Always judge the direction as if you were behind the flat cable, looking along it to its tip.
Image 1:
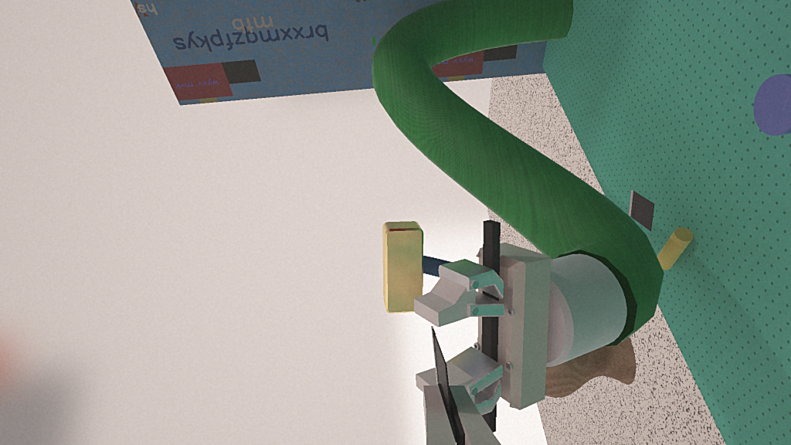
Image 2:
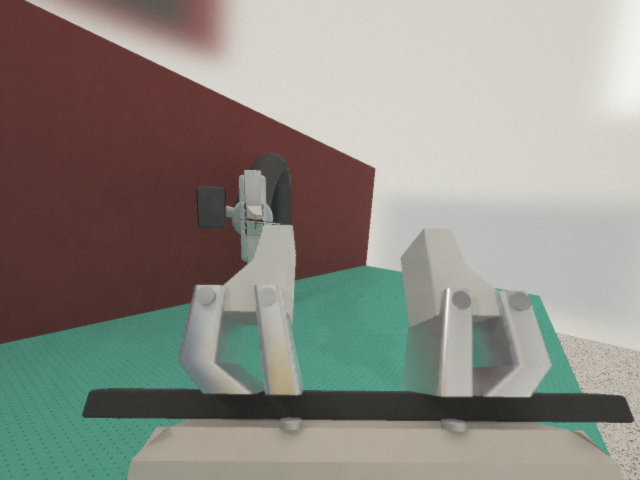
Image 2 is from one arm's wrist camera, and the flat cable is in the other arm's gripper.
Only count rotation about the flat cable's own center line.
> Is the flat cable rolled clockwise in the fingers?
no
